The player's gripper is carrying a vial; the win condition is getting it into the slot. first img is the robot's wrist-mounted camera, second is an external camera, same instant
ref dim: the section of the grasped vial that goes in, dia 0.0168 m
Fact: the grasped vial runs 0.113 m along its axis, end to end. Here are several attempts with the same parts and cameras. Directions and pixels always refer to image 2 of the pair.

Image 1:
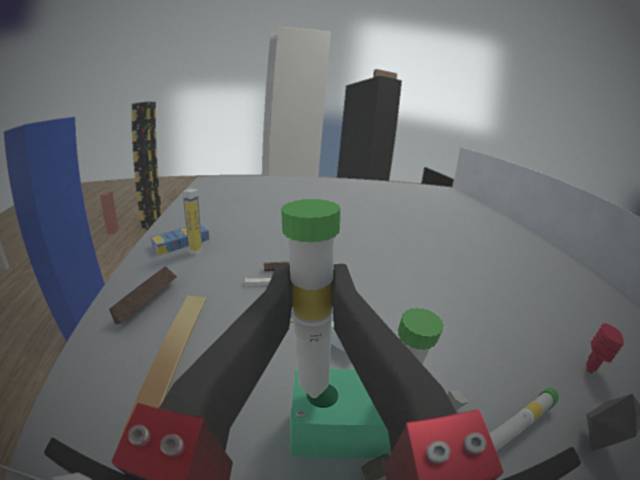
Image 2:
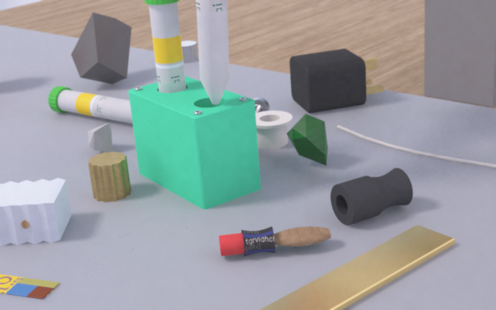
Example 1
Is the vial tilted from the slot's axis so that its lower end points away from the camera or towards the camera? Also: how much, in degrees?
4 degrees away
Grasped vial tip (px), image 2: (215, 103)
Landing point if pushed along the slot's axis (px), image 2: (215, 103)

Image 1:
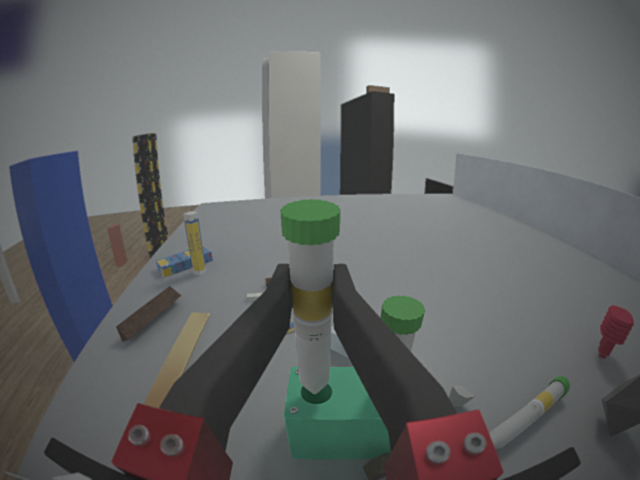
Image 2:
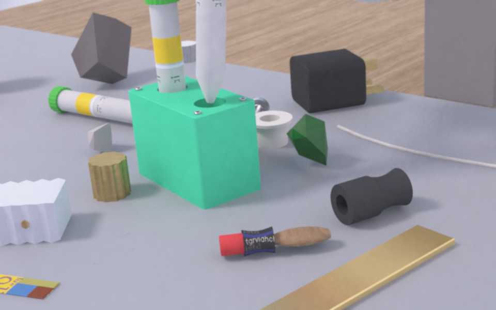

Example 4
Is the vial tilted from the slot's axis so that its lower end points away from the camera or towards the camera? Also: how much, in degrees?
4 degrees towards
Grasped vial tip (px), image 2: (210, 102)
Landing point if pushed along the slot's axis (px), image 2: (210, 102)

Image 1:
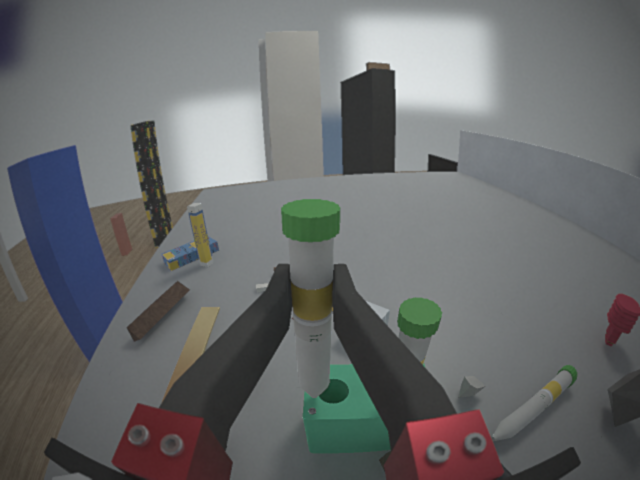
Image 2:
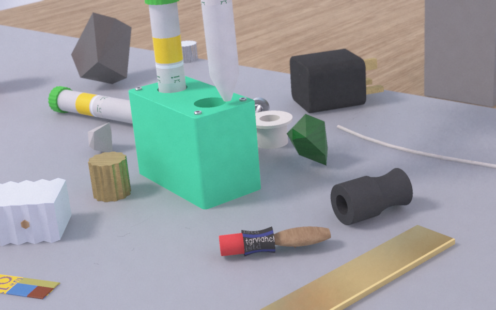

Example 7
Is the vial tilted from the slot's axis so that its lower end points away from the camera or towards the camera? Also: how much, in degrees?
2 degrees towards
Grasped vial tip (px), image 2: (227, 100)
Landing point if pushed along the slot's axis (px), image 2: (227, 104)
